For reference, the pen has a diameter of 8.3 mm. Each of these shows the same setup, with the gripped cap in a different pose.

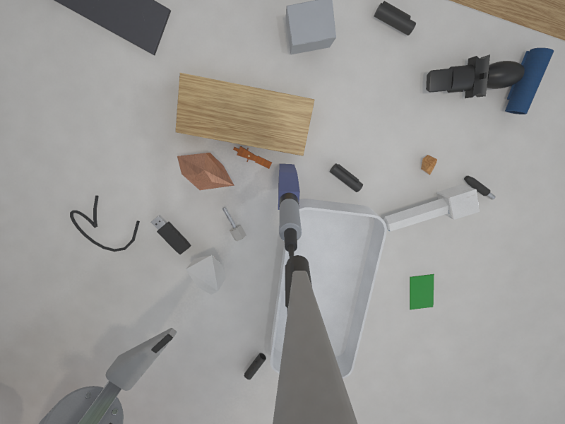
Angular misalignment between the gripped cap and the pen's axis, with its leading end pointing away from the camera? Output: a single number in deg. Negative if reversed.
3

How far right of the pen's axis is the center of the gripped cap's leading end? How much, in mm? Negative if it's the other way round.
3

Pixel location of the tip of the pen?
(291, 257)

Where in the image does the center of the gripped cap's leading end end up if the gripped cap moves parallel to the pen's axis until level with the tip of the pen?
(296, 252)

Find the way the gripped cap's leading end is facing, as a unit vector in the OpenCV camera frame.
[0.00, -0.41, 0.91]

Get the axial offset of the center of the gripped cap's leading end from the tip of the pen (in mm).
11 mm

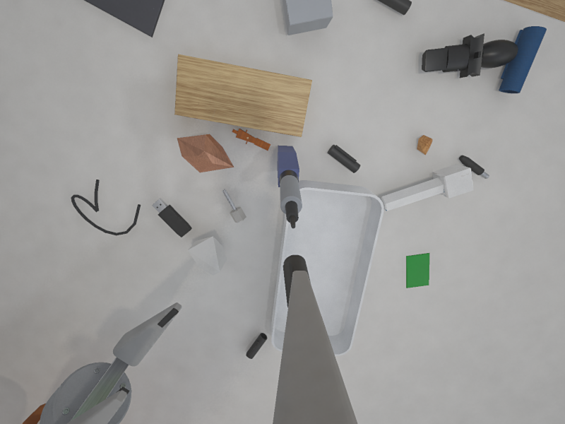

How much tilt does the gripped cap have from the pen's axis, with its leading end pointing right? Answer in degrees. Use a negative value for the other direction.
-3

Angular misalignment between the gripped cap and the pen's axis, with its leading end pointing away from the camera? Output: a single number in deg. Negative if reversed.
3

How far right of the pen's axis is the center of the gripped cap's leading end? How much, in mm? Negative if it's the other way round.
-1

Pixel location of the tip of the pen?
(293, 226)

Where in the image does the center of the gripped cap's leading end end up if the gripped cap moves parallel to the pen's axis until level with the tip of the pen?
(292, 237)

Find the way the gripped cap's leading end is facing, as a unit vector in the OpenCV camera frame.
[-0.06, -0.42, 0.90]

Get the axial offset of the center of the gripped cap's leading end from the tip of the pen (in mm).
24 mm

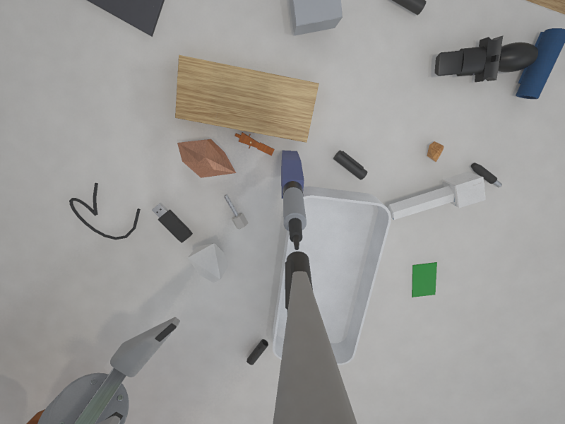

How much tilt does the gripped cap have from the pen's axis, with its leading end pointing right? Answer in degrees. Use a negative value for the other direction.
0

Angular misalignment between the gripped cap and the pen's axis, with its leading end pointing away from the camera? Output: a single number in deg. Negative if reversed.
0

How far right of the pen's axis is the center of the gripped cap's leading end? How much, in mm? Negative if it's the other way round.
0

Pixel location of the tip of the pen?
(296, 248)

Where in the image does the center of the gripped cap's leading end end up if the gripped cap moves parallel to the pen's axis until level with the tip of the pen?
(296, 248)

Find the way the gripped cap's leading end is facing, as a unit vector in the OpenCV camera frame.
[0.00, -0.49, 0.87]

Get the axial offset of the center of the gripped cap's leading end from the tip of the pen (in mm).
10 mm

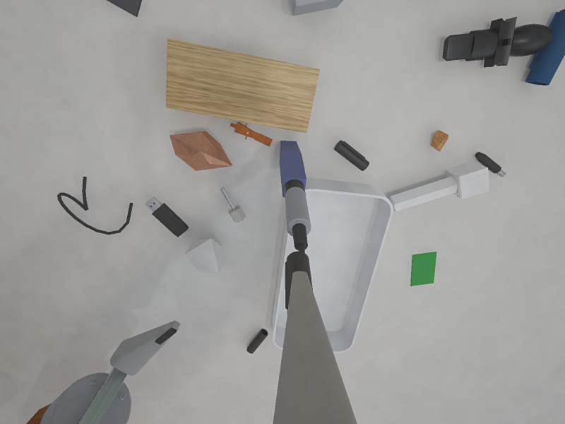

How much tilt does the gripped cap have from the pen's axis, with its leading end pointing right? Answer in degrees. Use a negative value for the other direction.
1

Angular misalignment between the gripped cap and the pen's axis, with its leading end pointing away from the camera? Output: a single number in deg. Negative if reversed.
4

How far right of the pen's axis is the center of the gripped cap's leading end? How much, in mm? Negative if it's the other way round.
-3

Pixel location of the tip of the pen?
(302, 258)

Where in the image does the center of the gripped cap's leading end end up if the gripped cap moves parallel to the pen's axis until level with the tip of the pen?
(297, 258)

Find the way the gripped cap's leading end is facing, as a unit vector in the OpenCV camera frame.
[0.00, -0.49, 0.87]

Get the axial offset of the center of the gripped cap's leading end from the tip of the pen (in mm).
1 mm

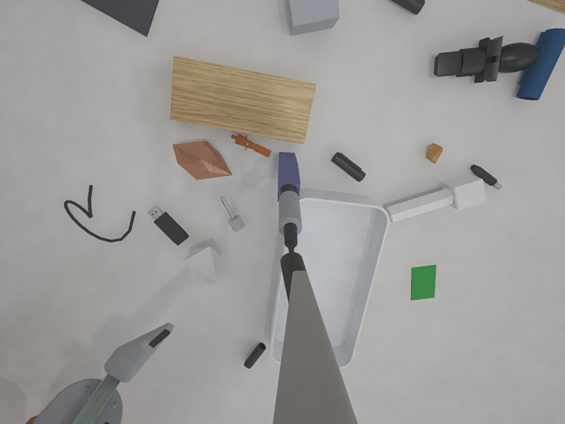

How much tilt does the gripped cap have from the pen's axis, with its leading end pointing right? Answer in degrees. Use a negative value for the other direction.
-8

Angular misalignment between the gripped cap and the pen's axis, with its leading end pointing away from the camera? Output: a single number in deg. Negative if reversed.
-1

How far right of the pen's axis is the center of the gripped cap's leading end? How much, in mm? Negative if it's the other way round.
0

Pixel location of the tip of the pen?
(291, 254)

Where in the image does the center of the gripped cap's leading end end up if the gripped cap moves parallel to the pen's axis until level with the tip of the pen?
(291, 254)

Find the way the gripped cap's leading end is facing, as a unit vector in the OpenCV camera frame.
[-0.14, -0.49, 0.86]

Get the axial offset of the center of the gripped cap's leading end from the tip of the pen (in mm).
5 mm

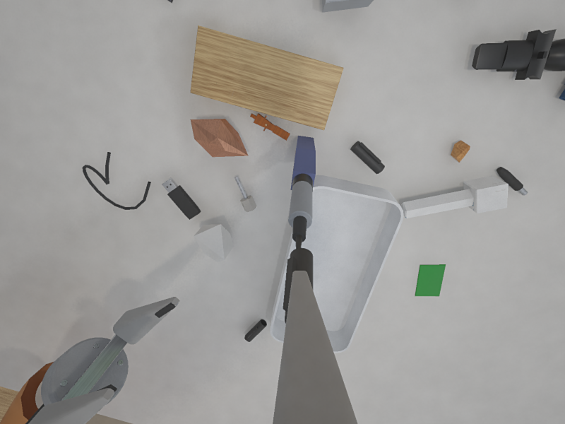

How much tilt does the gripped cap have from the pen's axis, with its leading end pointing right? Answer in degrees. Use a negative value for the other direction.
-1

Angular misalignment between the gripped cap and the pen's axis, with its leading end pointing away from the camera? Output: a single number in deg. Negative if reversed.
-1

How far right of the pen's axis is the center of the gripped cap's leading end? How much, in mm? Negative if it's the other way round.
2

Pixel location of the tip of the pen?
(298, 249)

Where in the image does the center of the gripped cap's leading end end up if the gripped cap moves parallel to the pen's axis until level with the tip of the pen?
(301, 248)

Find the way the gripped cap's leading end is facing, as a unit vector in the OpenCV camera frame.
[0.08, -0.57, 0.82]

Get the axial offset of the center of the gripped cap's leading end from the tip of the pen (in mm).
6 mm

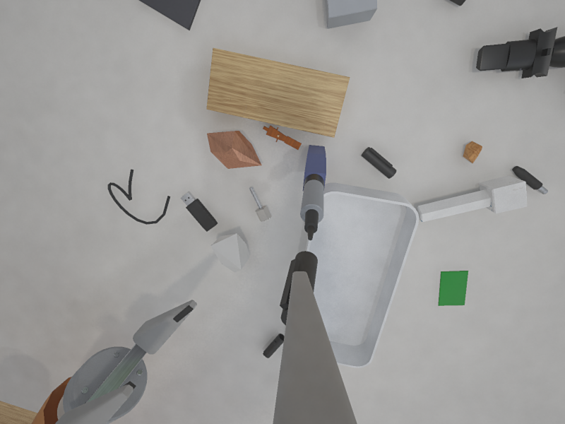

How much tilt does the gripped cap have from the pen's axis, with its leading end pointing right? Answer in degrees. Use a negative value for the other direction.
4

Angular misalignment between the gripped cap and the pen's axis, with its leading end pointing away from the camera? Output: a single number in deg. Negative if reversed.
-1

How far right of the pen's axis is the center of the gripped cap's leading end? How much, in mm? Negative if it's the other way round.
-1

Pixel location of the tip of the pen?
(310, 238)

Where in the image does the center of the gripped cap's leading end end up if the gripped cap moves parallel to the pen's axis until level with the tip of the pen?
(307, 245)

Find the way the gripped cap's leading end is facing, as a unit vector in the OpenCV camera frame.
[0.19, -0.50, 0.84]

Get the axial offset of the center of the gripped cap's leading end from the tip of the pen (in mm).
12 mm

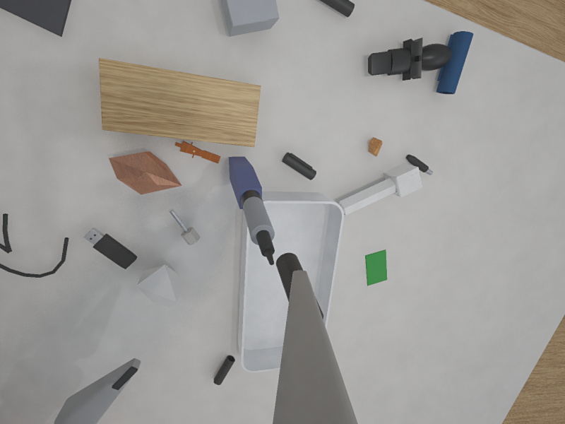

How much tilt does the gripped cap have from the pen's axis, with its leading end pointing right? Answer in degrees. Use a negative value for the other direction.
0

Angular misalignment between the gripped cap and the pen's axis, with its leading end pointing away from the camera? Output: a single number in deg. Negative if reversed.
0

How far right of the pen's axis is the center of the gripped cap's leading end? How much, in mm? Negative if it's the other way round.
8

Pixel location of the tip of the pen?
(271, 263)

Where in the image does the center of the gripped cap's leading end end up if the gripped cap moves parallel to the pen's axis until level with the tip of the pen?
(286, 260)

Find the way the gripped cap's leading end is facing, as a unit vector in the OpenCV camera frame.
[-0.23, -0.48, 0.85]

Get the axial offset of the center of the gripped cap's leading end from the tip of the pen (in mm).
1 mm
